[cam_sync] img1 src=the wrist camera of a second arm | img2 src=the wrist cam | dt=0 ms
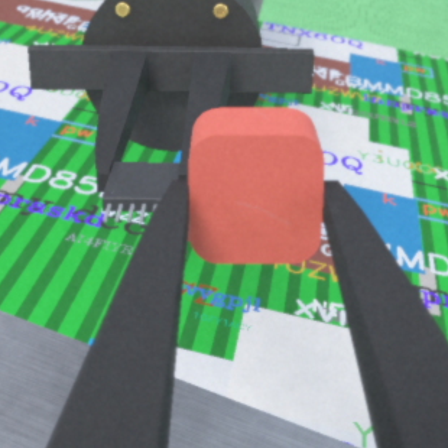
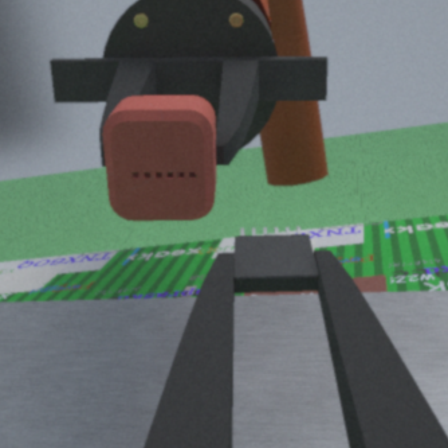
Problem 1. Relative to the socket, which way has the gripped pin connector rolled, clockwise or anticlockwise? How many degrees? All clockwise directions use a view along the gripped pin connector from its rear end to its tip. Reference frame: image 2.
1° anticlockwise

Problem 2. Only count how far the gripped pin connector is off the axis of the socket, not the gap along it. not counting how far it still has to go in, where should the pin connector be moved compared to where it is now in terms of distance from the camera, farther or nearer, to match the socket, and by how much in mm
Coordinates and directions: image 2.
nearer, 10.0 mm

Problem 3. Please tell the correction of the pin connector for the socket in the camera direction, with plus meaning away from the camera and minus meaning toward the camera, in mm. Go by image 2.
-10.0 mm

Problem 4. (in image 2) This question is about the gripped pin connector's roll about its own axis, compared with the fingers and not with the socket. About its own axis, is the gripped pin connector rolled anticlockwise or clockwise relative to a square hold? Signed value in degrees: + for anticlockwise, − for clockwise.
0

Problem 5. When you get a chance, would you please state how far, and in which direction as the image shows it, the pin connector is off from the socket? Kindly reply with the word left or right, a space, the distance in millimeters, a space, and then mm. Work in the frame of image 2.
right 24.9 mm

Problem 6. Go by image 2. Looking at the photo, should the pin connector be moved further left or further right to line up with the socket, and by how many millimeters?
Further left, 24.9 mm
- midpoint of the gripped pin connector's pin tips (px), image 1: (134, 220)
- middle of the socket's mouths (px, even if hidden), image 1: (247, 171)
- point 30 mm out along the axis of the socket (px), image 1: (244, 119)
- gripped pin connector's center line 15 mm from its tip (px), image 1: (142, 189)
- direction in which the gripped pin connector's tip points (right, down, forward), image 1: [0.00, 0.34, -0.94]
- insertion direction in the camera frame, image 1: [0.00, 0.34, -0.94]
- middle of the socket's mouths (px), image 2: (164, 175)
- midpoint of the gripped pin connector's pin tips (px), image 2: (270, 229)
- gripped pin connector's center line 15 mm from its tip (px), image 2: (273, 257)
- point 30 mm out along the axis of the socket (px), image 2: (147, 229)
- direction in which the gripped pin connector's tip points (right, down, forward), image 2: [-0.02, -0.37, 0.93]
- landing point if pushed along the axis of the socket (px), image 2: (270, 225)
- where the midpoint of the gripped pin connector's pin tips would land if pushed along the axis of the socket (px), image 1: (133, 225)

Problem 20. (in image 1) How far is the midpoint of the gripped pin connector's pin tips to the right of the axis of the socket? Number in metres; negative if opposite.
-0.0222

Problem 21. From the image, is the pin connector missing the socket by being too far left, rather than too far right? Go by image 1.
Yes
